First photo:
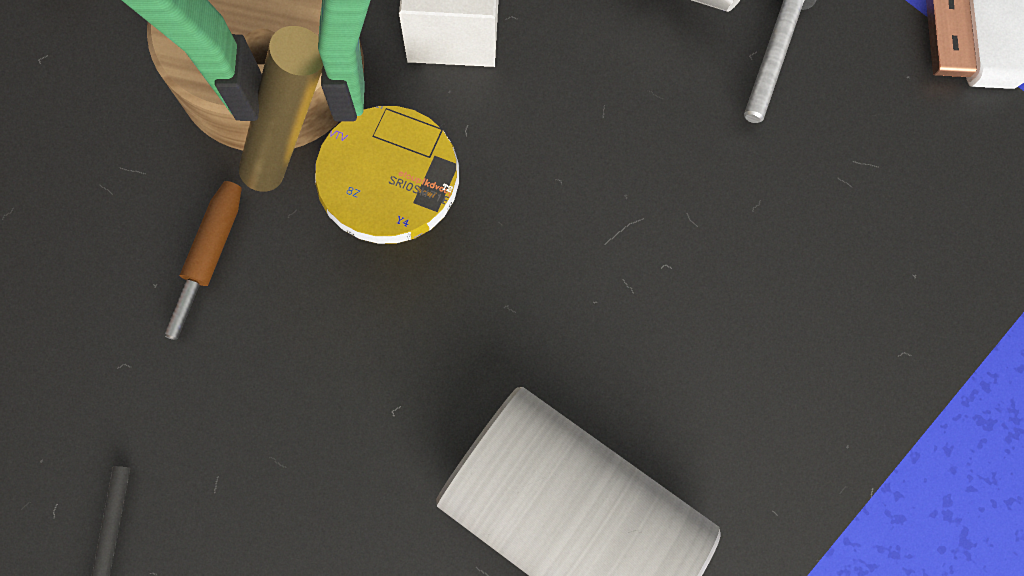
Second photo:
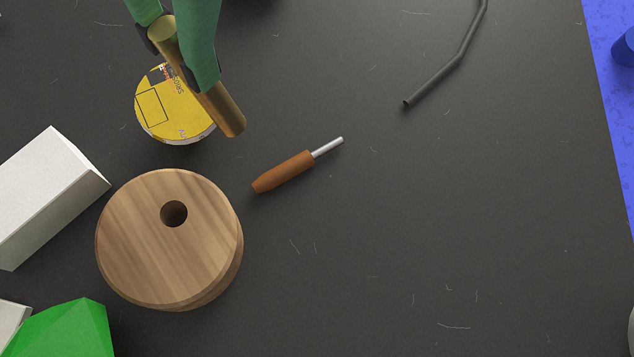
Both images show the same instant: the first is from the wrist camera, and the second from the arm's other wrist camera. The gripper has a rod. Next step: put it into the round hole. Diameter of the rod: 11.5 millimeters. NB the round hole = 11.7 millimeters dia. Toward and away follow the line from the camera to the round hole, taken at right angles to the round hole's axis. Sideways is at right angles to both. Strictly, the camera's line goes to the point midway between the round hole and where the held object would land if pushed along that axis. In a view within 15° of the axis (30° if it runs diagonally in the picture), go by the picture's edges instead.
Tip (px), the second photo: (233, 125)
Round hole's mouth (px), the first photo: (260, 46)
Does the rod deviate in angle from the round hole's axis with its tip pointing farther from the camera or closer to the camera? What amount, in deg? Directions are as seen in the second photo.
Closer, 19 degrees
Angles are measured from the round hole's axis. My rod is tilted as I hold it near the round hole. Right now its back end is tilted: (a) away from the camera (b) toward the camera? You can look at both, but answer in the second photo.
a
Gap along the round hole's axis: 10.3 mm
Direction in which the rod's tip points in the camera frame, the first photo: [-0.37, 0.30, 0.88]
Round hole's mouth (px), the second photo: (173, 213)
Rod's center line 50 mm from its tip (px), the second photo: (177, 47)
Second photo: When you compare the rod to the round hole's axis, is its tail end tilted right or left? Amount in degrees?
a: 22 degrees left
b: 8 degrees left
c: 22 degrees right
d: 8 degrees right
b
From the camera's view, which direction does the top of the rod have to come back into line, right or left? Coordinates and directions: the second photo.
Right
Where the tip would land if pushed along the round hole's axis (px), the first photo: (270, 186)
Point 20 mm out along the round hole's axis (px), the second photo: (162, 202)
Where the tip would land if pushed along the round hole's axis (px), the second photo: (236, 134)
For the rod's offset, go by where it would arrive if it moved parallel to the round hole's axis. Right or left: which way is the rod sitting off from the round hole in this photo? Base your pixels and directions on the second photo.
right
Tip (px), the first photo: (261, 171)
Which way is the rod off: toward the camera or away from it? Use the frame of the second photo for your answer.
Away from the camera, 17.2 mm.
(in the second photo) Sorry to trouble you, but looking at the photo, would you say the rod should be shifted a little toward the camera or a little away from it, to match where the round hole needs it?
toward
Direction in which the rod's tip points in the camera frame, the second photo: [0.26, 0.46, 0.85]
